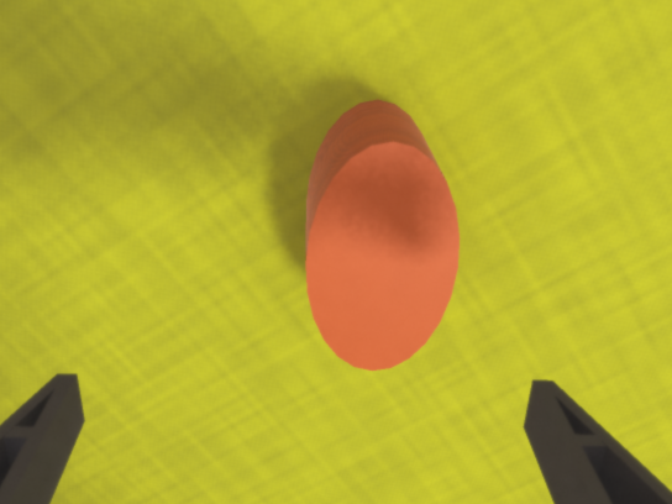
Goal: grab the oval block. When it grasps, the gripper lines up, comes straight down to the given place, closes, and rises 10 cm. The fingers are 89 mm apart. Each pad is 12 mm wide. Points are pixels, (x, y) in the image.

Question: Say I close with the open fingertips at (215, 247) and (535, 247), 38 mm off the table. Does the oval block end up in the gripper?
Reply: Yes.
